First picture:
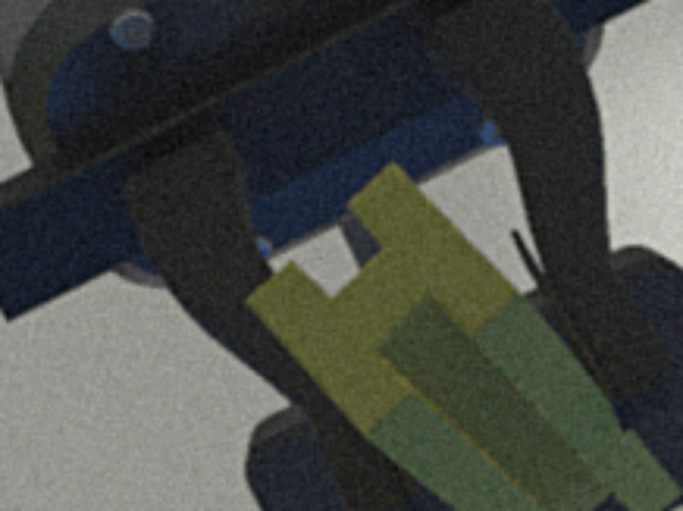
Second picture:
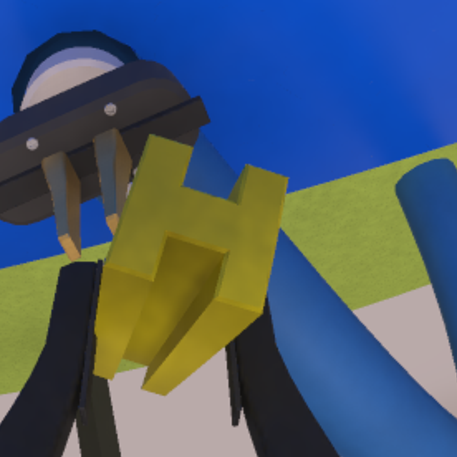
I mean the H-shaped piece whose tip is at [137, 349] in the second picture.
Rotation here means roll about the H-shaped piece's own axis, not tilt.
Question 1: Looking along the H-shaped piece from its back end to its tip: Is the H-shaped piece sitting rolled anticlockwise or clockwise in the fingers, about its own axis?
clockwise

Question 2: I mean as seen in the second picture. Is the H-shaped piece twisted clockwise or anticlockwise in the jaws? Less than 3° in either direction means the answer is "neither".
clockwise

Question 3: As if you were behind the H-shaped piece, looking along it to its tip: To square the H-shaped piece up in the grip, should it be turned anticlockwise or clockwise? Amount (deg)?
15° anticlockwise

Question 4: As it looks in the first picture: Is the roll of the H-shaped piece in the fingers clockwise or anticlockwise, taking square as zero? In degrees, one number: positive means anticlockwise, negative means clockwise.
15
